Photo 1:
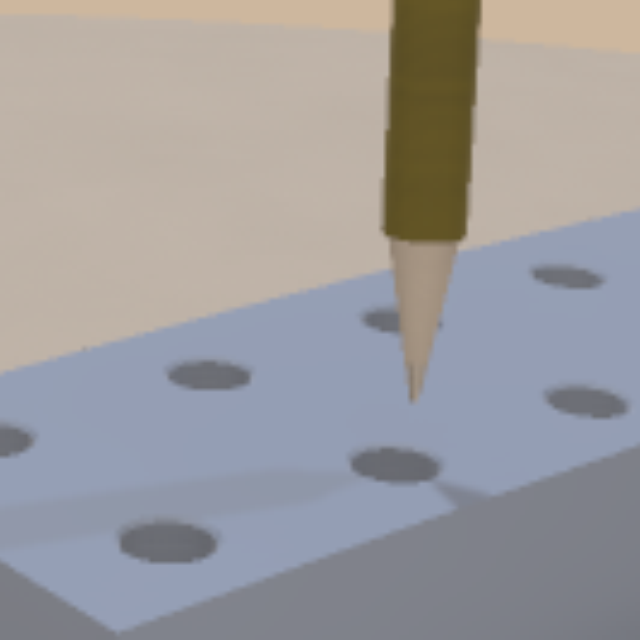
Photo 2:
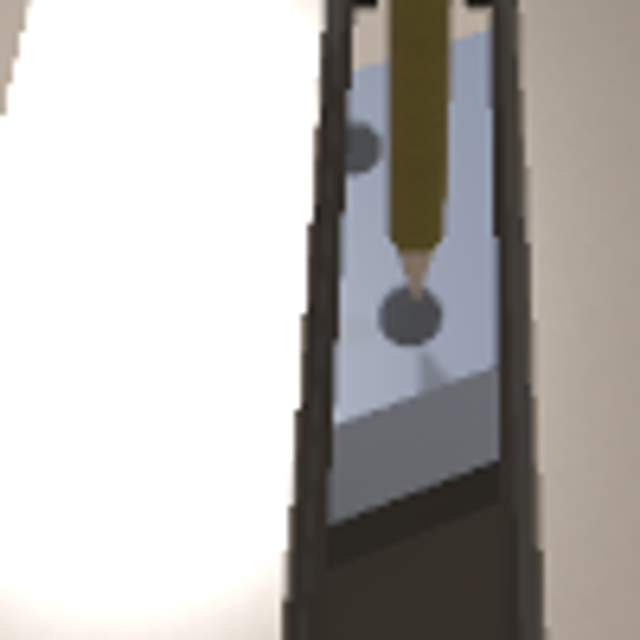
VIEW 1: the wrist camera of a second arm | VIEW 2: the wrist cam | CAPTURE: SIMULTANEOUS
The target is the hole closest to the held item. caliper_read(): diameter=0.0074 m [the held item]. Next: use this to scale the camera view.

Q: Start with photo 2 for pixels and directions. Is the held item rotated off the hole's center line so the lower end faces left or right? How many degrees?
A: 0°
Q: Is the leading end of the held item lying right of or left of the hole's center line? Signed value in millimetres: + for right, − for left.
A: 0.6
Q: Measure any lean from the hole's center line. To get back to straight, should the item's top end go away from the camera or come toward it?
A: Toward
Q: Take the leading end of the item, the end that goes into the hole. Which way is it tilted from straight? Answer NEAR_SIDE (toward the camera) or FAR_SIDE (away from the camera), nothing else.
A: NEAR_SIDE
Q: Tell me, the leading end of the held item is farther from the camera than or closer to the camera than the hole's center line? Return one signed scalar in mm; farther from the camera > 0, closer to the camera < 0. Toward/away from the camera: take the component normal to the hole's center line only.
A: -1.6
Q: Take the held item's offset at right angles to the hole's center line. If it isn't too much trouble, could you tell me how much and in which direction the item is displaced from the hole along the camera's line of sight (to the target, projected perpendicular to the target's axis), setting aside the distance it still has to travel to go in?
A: 1.6 mm toward the camera
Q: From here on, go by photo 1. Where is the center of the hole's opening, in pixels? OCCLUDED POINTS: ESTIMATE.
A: (395, 462)
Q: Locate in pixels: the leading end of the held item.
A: (414, 401)
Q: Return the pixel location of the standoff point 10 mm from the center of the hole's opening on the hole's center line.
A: (403, 360)
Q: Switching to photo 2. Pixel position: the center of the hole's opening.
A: (410, 314)
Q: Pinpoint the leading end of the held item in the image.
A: (414, 299)
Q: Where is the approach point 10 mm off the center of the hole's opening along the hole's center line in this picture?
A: (411, 273)
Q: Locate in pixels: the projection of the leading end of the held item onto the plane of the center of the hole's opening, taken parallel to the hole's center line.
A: (414, 326)
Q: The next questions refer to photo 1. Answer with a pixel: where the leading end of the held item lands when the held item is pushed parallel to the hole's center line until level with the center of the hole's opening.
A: (409, 468)
